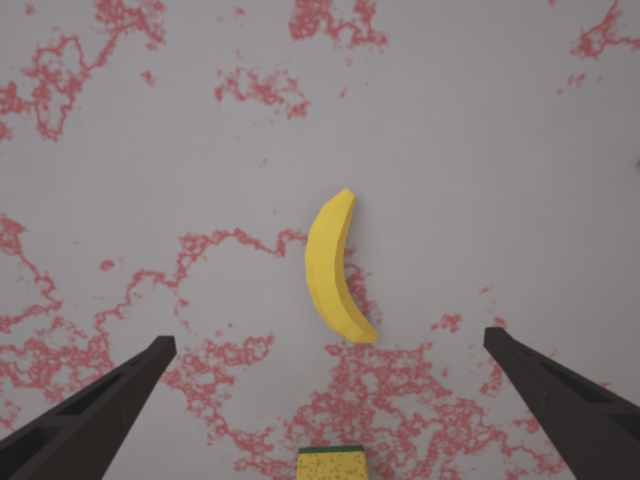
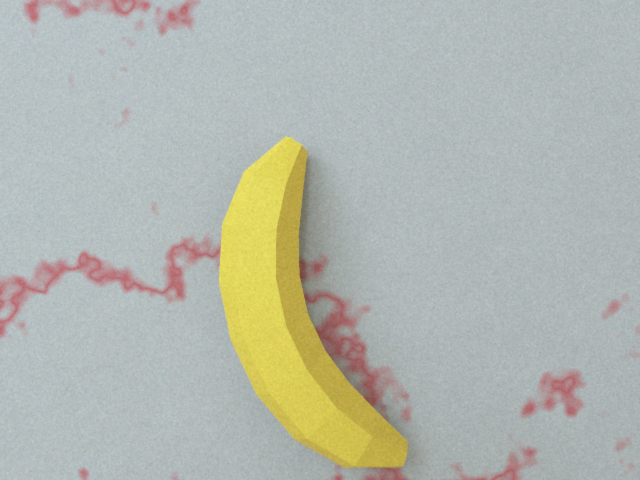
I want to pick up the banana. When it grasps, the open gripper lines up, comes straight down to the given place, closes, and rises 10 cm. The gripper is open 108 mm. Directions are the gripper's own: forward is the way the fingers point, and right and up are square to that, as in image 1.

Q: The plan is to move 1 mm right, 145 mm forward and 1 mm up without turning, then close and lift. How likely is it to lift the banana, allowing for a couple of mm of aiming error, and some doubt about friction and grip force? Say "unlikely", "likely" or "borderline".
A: borderline

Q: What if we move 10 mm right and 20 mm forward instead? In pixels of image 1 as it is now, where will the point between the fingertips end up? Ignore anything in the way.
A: (351, 314)

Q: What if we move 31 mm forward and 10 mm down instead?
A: (328, 324)

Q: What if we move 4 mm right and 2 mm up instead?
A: (341, 336)

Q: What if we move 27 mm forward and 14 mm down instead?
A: (329, 335)
